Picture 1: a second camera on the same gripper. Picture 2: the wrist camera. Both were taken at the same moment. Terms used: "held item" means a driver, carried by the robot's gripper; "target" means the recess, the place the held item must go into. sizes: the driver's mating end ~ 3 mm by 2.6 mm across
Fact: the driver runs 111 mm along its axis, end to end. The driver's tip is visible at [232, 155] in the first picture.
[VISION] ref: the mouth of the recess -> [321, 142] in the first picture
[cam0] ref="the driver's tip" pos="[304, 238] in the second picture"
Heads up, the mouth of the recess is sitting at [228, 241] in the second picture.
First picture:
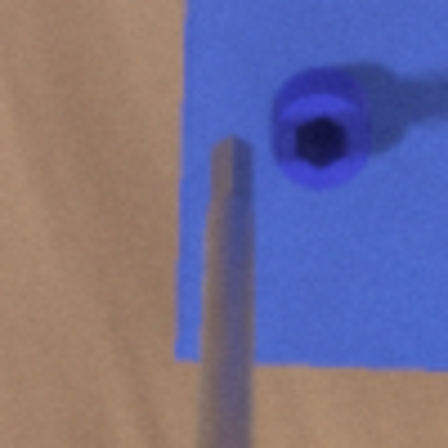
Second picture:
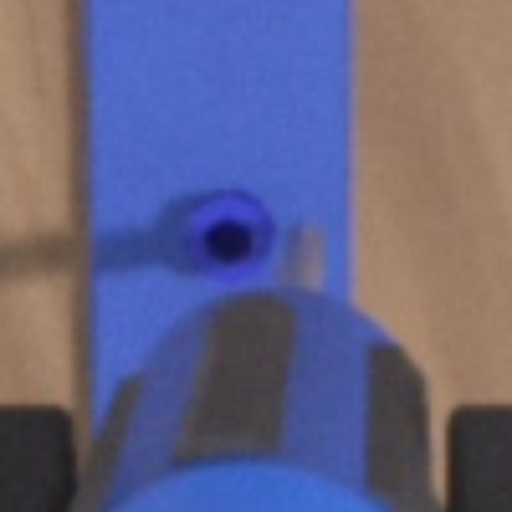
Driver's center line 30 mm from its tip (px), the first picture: [226, 372]
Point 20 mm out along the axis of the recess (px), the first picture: [322, 279]
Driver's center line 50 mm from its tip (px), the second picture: [285, 378]
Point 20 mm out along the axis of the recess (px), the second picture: [217, 289]
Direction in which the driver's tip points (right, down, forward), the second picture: [0.01, -0.24, 0.97]
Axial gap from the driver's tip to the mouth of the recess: 1.5 mm
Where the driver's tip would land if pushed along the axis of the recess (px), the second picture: [304, 234]
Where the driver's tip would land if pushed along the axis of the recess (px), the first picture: [233, 146]
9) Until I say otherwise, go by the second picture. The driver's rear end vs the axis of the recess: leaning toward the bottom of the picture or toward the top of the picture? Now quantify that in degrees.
Down, 0.1°
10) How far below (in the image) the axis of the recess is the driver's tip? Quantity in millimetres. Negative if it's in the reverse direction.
-0.4
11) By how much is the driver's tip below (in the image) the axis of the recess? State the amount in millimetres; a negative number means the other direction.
-0.4
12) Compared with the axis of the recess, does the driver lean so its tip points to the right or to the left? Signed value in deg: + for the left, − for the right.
-0.4
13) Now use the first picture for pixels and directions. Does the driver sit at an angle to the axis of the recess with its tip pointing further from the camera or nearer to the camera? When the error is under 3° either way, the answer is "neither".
neither
